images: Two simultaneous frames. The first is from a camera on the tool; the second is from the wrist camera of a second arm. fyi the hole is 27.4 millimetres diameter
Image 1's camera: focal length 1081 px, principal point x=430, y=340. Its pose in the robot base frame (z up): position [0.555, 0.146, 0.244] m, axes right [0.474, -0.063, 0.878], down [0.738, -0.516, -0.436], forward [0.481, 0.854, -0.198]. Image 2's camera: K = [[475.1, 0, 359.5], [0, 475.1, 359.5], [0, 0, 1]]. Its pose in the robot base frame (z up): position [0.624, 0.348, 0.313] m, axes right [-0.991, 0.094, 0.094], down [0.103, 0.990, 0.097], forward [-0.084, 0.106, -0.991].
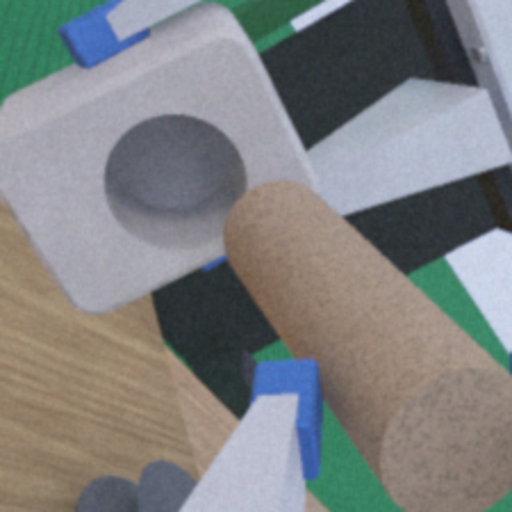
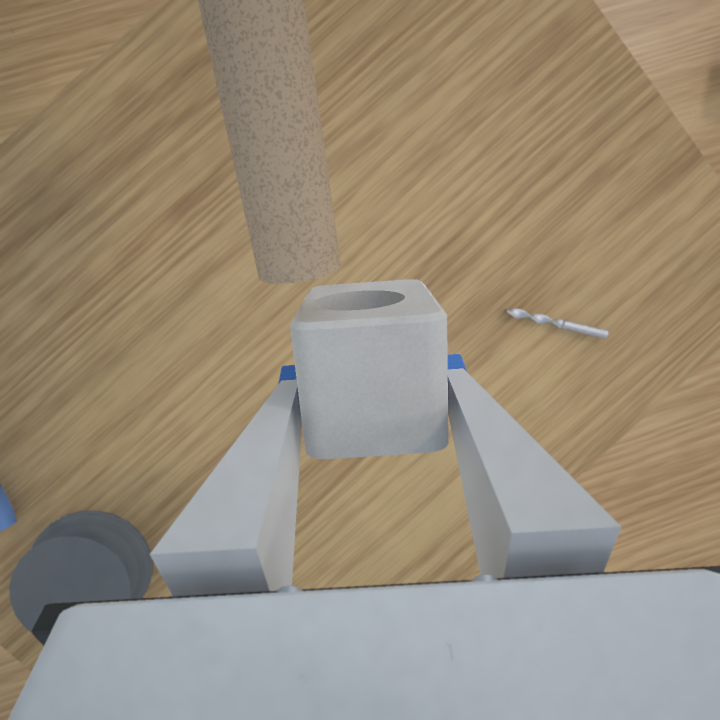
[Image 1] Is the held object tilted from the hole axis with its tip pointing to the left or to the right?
left

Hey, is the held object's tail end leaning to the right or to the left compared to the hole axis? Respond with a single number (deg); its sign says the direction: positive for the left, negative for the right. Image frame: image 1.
-7

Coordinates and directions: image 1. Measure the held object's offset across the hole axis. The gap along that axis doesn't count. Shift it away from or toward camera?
Toward

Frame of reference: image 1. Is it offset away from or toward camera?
Away

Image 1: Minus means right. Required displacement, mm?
15.9 mm
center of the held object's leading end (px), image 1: x=278, y=235
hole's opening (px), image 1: x=176, y=184
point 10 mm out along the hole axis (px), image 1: x=179, y=199
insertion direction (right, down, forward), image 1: [-0.26, -0.41, 0.88]
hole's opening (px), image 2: x=358, y=299
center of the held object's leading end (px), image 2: x=300, y=270
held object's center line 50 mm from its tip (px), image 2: x=259, y=45
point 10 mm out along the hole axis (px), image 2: x=356, y=265
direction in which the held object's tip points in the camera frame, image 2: [0.12, 0.89, 0.43]
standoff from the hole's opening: 11.5 mm
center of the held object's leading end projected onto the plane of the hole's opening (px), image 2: x=304, y=313
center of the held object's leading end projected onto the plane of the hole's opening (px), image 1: x=271, y=216

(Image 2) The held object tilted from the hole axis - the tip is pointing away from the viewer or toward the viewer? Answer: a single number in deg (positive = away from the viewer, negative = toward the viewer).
7

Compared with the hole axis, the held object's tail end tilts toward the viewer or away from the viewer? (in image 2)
toward
